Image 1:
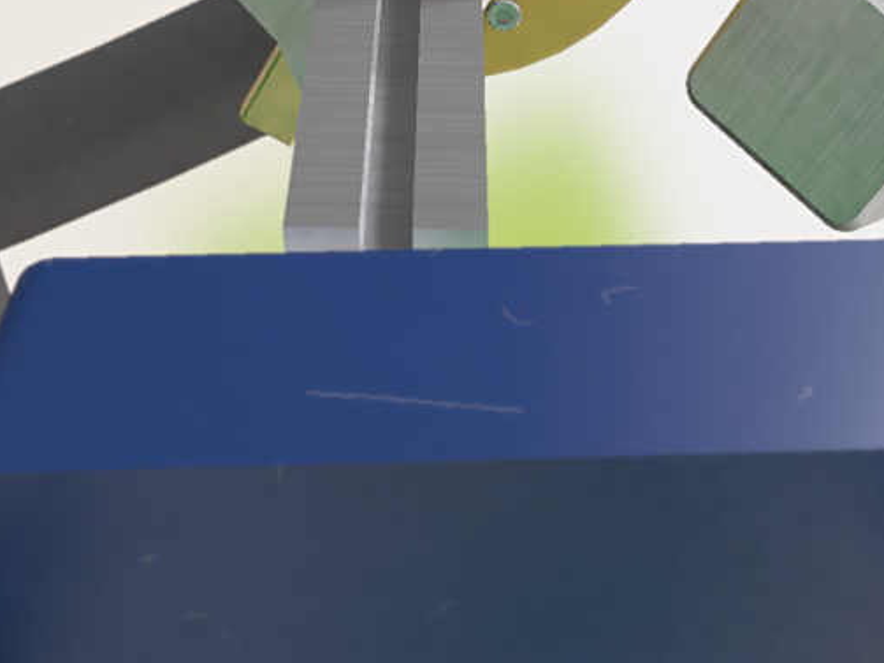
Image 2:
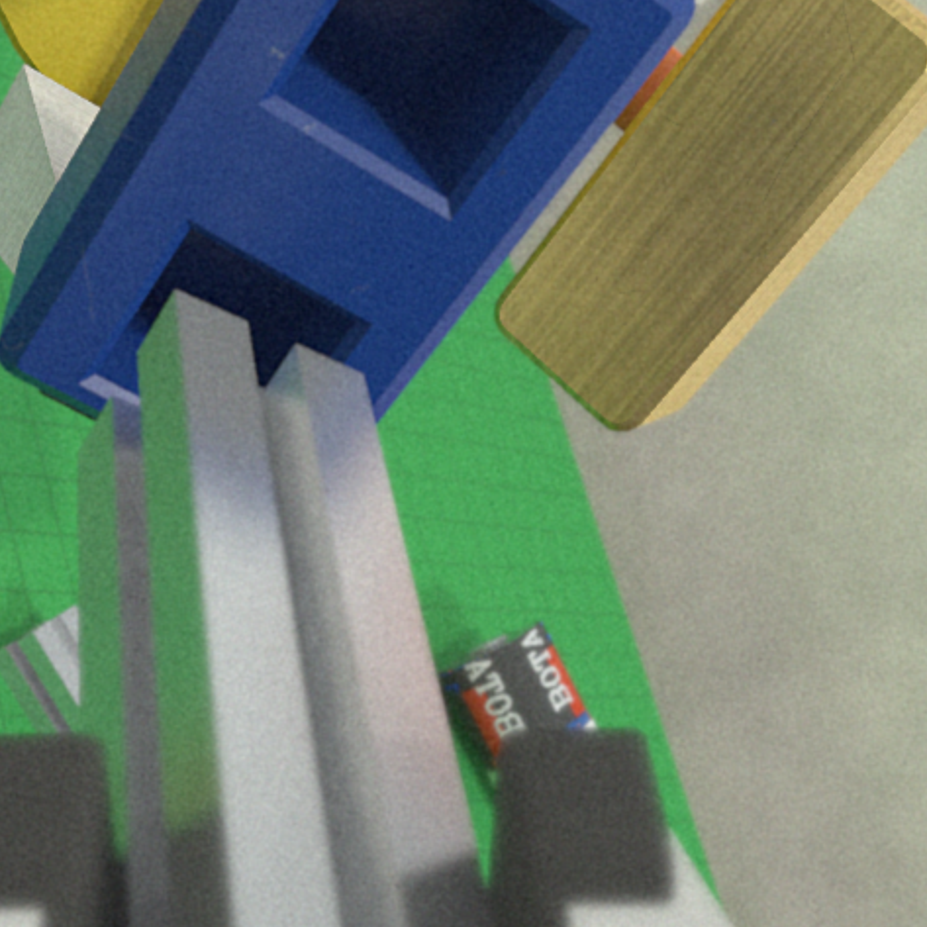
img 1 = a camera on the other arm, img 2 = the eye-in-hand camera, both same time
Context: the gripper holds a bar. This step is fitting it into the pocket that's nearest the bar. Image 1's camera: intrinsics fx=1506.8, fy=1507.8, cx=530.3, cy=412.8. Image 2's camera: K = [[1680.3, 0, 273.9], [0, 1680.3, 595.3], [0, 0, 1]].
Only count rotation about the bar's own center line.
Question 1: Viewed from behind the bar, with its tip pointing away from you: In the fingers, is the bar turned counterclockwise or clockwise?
clockwise
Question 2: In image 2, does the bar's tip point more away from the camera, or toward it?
away
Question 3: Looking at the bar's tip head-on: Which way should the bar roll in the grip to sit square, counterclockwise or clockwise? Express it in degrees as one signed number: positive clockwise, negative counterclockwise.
31
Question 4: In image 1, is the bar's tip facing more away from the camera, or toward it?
toward
